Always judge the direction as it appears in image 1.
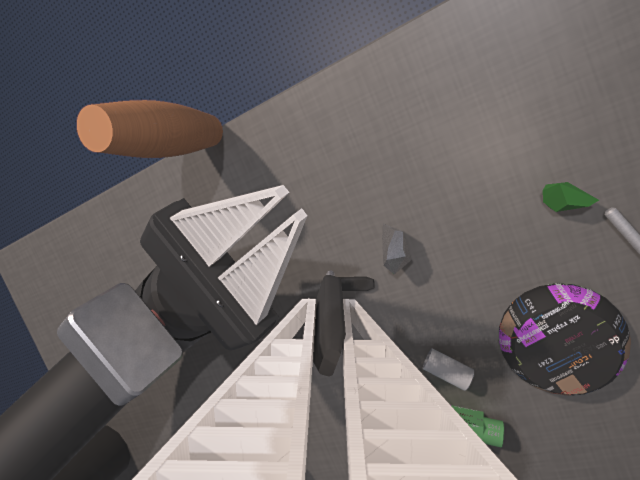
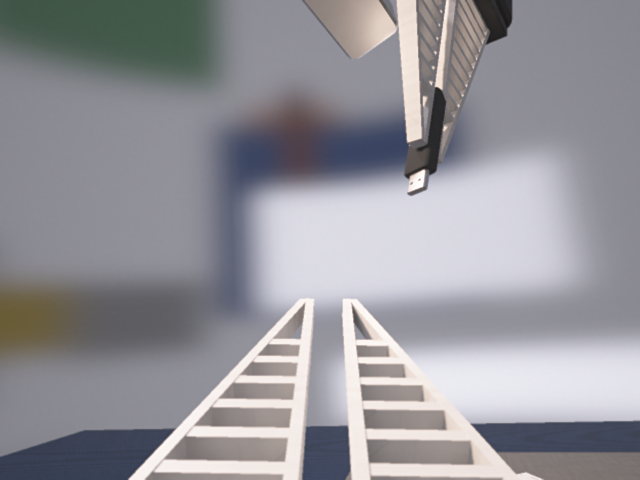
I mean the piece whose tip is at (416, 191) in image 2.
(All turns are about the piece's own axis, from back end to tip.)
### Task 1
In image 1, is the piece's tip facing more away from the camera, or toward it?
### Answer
Away

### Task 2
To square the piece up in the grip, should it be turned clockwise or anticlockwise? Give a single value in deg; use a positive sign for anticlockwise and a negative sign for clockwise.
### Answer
17
